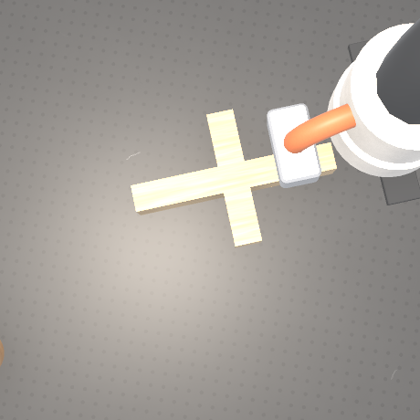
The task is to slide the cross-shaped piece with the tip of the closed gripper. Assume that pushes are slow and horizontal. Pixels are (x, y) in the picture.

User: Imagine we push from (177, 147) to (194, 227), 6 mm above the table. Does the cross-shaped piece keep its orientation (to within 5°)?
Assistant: No
